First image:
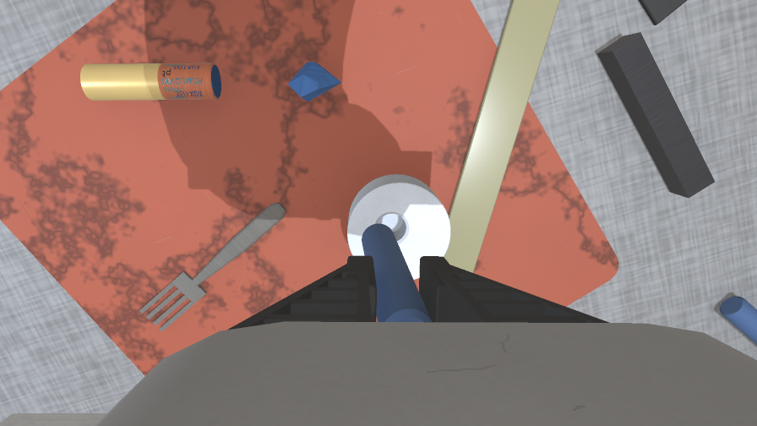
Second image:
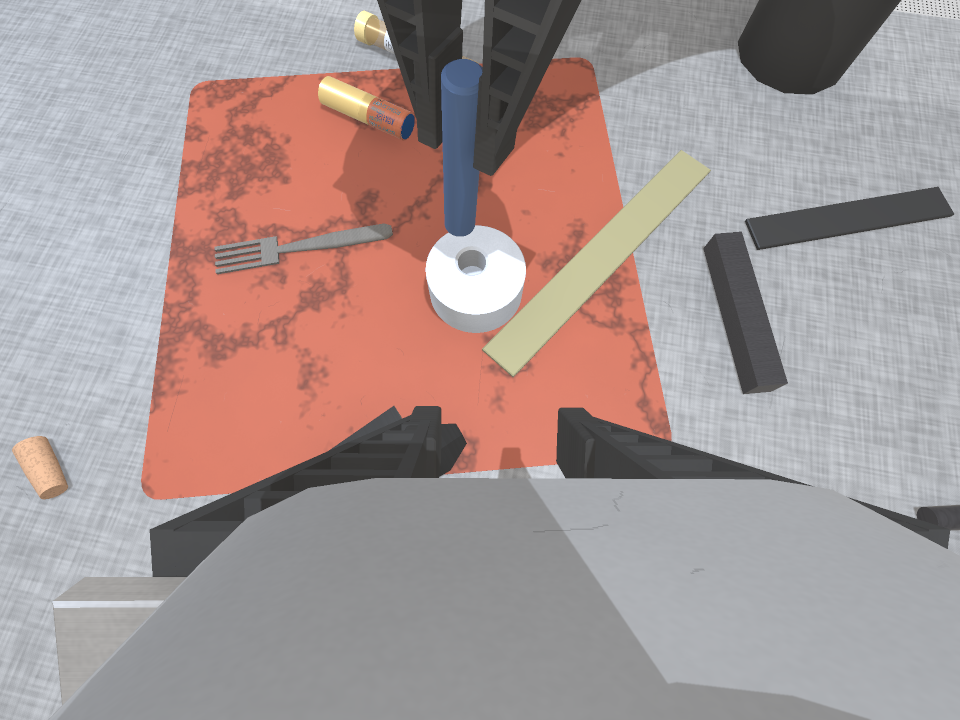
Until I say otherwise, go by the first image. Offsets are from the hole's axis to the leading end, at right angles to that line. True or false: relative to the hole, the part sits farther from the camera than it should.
False

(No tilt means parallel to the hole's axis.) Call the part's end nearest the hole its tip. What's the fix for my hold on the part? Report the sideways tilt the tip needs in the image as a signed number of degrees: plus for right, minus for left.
3.3°

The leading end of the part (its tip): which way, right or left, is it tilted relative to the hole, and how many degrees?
Left, 3.3°

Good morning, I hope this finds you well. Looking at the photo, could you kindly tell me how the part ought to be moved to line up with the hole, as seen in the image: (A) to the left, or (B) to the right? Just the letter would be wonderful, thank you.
B
